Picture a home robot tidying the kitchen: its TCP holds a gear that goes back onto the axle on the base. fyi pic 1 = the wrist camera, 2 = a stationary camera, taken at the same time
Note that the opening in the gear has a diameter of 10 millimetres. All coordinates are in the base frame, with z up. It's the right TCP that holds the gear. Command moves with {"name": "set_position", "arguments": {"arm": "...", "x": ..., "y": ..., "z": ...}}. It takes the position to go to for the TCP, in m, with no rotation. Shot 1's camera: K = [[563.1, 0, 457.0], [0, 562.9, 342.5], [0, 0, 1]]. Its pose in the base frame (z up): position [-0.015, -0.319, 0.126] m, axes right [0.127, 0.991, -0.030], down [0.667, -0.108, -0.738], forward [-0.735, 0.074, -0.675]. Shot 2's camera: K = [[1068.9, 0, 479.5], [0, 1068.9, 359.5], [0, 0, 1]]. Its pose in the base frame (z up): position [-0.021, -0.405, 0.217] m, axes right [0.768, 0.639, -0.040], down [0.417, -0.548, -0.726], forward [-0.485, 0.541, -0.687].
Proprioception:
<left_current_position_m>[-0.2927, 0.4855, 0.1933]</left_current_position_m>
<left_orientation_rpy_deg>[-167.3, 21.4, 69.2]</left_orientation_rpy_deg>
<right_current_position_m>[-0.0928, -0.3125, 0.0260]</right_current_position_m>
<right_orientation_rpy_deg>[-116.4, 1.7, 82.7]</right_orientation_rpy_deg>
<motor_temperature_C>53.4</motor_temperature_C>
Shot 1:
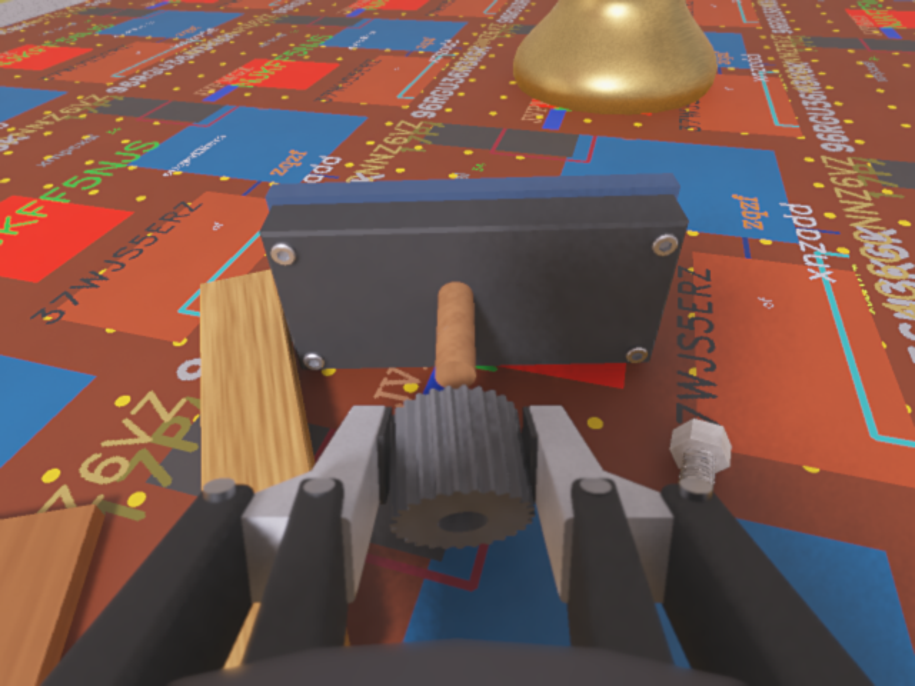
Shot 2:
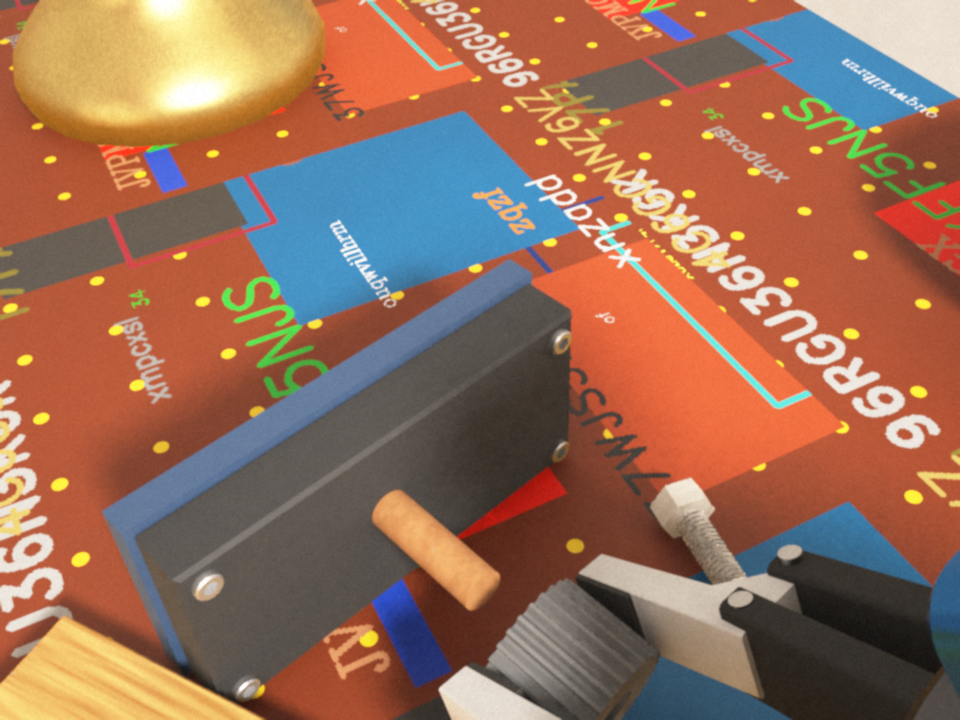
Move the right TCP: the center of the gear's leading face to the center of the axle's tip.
{"name": "set_position", "arguments": {"arm": "right", "x": -0.1056, "y": -0.3105, "z": 0.0277}}
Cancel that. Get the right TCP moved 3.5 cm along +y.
{"name": "set_position", "arguments": {"arm": "right", "x": -0.0928, "y": -0.2775, "z": 0.0260}}
